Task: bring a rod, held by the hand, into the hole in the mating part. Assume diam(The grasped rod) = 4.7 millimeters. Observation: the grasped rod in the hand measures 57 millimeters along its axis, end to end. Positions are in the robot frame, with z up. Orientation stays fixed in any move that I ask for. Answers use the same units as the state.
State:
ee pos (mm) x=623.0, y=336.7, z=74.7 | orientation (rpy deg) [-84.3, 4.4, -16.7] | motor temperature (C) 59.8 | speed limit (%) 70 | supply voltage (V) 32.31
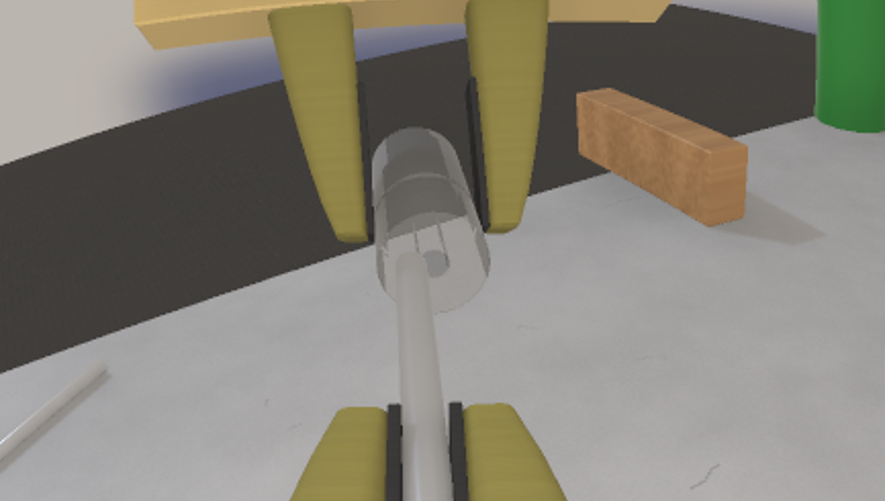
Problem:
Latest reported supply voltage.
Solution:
32.31 V

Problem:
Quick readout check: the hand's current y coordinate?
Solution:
336.7 mm
